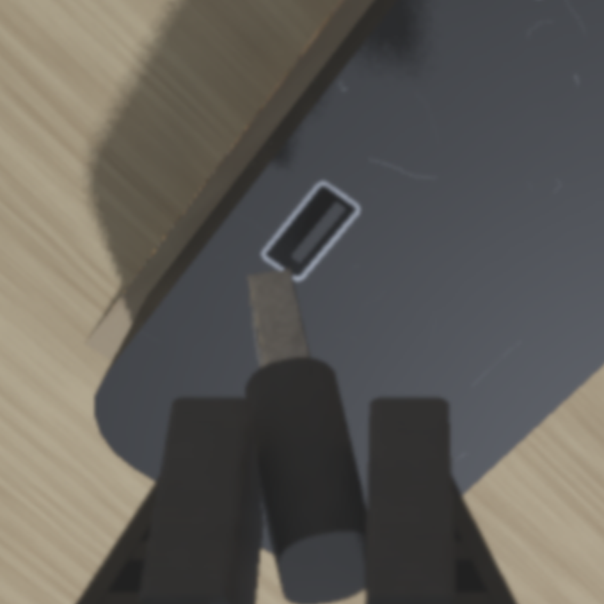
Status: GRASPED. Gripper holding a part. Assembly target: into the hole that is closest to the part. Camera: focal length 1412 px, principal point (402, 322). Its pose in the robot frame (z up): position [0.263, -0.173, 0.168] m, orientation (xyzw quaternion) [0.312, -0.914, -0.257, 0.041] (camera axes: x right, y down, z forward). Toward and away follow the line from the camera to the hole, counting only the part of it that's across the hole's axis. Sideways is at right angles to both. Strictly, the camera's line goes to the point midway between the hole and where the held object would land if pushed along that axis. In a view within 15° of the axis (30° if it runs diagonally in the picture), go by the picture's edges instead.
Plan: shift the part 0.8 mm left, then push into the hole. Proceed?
No. That move goes the wrong way. Swing the part's tail end 25° left and 10° to the near side, pivoting on its tip. Roll it 36° clockwise, as seen from its tail end. Shift the part 0.8 mm right. Then push it straight in.
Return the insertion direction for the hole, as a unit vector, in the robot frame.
[0.00, -0.10, -1.00]
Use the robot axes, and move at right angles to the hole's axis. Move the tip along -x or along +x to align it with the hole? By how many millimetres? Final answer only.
-x, 0.7 mm
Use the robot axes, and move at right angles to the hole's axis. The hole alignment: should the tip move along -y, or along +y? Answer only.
-y
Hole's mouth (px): (310, 232)
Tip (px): (272, 307)
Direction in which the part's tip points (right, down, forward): [-0.21, -0.76, 0.61]
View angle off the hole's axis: 33°
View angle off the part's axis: 51°
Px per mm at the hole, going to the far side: 7.3
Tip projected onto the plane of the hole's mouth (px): (302, 232)
